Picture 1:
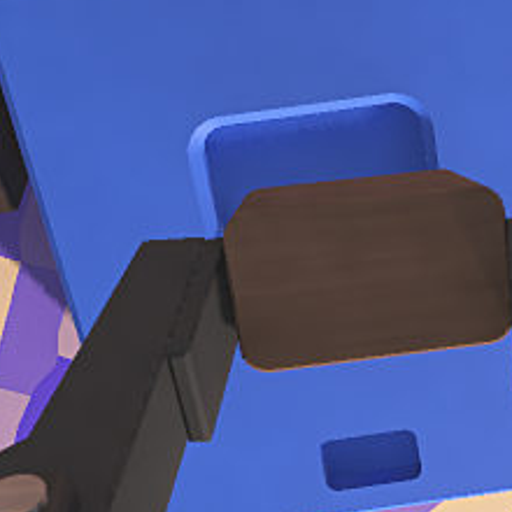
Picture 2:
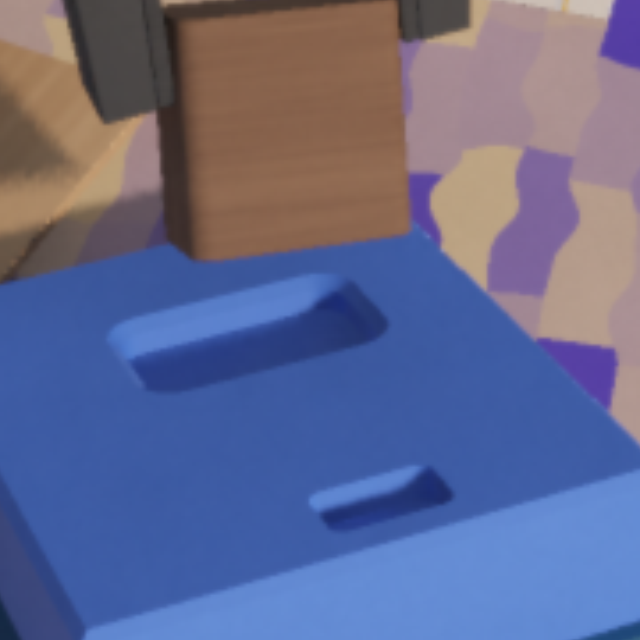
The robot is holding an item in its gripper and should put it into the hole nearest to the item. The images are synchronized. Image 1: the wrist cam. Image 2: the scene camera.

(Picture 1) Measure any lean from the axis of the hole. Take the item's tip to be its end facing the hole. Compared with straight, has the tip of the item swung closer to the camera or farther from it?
farther
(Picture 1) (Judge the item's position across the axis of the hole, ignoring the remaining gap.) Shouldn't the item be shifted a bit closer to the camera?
Yes
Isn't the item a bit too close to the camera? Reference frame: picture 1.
No
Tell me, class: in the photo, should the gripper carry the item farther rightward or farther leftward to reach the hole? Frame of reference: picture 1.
It should carry it farther leftward.
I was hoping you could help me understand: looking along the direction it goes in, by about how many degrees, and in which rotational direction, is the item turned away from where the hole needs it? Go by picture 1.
2.8° clockwise
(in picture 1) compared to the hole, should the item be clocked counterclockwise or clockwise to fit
counterclockwise
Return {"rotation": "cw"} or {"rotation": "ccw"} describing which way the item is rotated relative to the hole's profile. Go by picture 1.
{"rotation": "cw"}
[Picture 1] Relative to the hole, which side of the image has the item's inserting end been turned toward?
Left
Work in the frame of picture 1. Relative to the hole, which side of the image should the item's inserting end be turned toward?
Right
